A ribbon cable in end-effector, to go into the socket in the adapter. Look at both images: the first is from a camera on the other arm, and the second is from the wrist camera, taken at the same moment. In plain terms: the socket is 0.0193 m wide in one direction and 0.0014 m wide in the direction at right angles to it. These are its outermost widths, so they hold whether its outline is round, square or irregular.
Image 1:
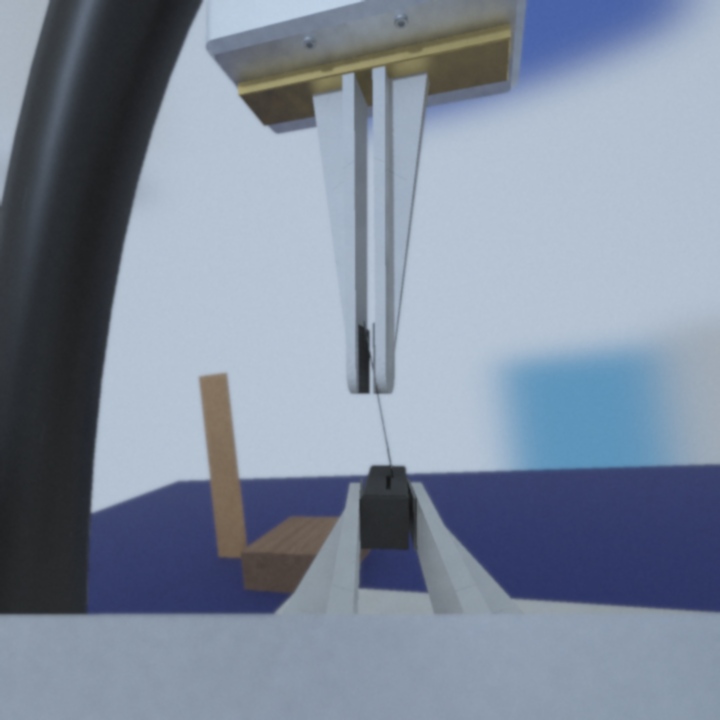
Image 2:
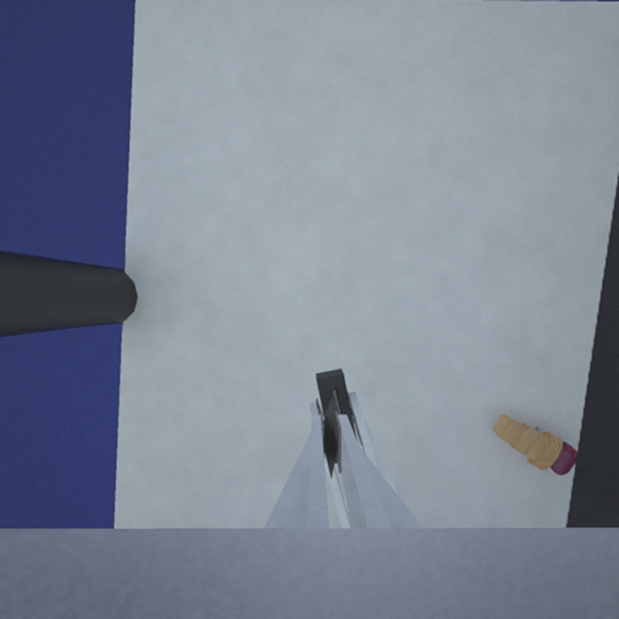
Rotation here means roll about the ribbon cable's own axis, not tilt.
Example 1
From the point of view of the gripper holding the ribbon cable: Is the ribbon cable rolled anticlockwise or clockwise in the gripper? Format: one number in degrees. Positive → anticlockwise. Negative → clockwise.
+13
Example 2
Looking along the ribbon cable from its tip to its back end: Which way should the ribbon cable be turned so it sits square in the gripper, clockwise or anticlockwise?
anticlockwise
